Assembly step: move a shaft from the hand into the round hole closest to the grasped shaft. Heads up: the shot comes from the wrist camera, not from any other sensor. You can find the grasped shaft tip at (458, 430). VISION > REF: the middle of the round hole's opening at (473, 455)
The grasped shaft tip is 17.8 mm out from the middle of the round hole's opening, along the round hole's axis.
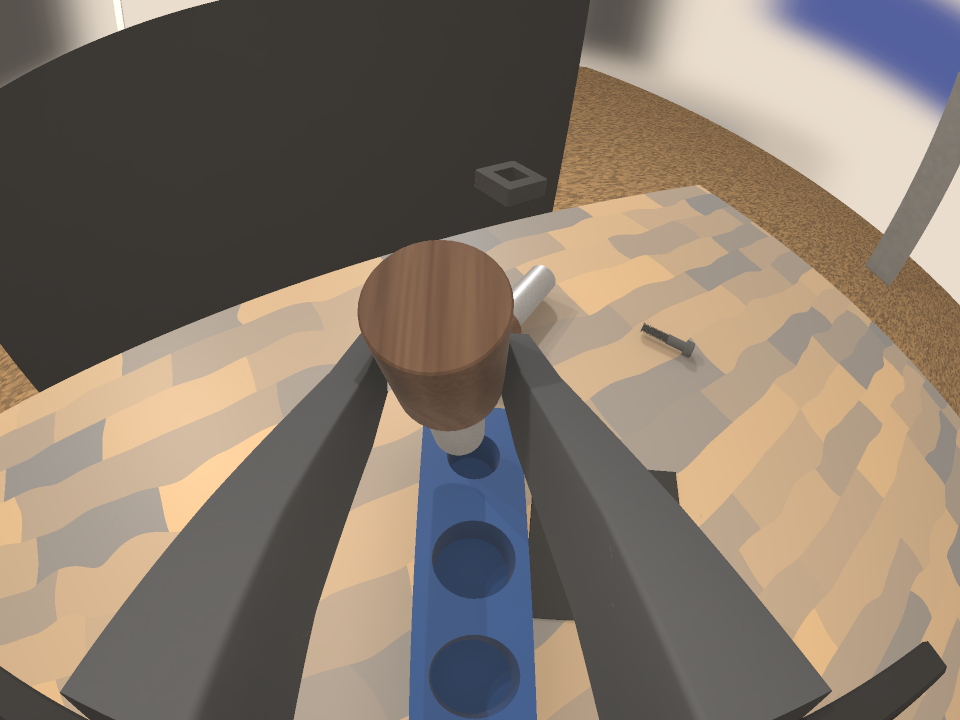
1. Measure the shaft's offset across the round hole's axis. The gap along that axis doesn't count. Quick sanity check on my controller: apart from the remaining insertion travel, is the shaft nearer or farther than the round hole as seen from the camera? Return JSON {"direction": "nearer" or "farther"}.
{"direction": "farther"}
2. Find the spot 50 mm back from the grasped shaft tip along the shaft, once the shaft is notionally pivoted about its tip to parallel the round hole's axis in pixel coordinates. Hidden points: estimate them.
(463, 351)
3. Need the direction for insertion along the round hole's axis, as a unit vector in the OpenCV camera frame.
[-0.07, 0.66, 0.75]
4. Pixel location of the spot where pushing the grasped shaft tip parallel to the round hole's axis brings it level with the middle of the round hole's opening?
(457, 450)
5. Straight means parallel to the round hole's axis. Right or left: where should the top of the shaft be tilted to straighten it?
right
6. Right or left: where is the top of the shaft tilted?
left
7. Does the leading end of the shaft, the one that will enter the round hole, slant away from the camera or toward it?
away
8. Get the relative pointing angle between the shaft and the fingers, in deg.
45°
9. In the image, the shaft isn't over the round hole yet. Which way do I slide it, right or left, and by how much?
Right, 8 mm
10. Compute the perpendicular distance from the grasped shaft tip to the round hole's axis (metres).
0.008 m
